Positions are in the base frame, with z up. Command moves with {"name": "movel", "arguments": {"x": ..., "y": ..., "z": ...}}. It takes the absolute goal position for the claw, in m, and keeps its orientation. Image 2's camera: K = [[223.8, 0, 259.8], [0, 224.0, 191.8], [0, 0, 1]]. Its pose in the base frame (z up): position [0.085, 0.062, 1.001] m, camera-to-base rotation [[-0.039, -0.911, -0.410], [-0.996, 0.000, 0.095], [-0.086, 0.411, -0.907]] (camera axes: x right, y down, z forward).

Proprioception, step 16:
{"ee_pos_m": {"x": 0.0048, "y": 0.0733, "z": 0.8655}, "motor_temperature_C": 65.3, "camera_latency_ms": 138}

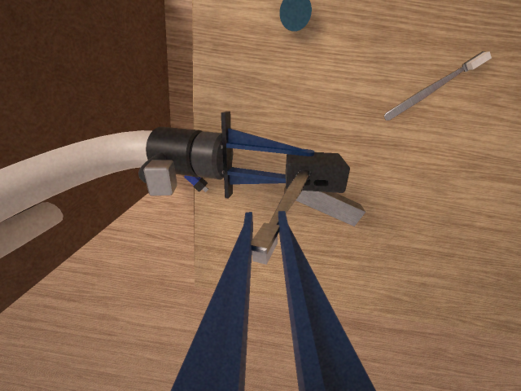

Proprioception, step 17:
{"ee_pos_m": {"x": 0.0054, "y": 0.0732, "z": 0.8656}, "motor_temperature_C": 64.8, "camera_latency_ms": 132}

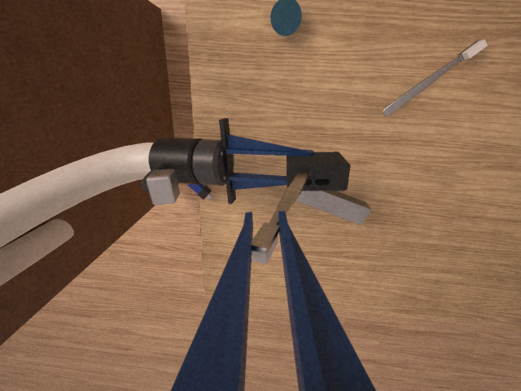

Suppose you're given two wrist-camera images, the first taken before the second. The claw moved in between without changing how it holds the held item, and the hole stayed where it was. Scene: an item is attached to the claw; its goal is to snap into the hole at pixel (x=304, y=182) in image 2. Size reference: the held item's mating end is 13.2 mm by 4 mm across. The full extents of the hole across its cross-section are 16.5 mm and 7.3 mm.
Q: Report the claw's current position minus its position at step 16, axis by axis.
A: {"x": 0.0006, "y": -0.0001, "z": 0.0001}
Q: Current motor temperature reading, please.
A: 64.8 C
